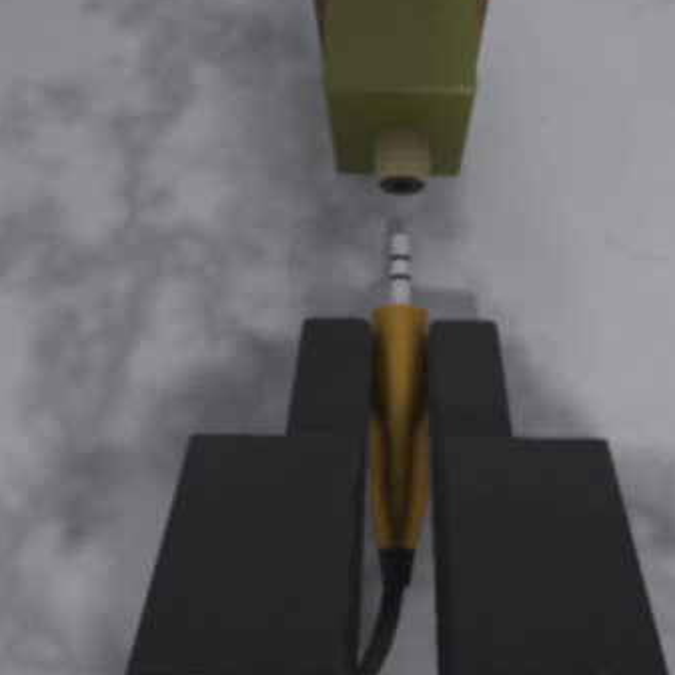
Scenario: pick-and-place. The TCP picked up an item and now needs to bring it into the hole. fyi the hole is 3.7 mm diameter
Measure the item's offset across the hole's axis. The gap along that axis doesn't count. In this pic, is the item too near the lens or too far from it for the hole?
Too far
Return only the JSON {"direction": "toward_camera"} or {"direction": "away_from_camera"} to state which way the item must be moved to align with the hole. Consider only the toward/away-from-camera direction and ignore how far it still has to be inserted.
{"direction": "toward_camera"}
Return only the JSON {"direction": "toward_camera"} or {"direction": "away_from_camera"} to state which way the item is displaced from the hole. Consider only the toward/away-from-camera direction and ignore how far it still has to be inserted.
{"direction": "away_from_camera"}
